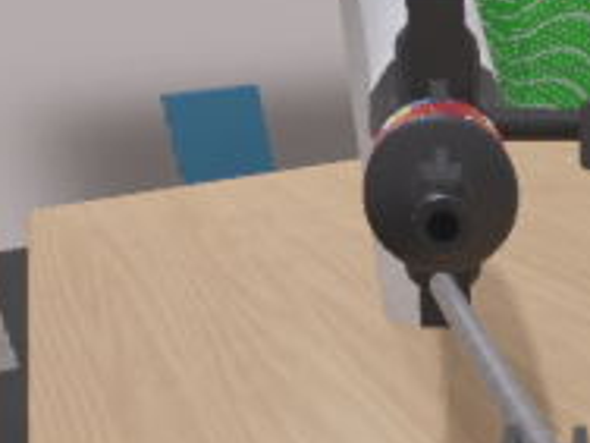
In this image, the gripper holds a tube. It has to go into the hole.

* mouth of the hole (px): (442, 226)
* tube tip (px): (441, 284)
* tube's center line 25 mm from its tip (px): (460, 316)
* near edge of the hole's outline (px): (442, 209)
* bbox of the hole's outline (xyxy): [425, 209, 459, 243]
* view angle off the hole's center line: 13.7 degrees
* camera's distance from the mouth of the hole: 23.4 cm
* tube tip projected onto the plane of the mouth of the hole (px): (441, 274)
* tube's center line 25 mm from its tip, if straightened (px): (443, 317)

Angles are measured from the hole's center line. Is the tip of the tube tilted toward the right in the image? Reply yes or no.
no

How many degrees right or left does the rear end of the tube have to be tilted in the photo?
9.4° left.

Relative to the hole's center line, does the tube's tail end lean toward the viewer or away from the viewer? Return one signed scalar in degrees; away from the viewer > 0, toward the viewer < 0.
-0.2

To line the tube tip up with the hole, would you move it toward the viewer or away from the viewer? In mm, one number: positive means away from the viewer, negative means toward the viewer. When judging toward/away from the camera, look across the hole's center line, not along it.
-12.7

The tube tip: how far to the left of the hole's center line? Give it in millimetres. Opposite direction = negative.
+0.8
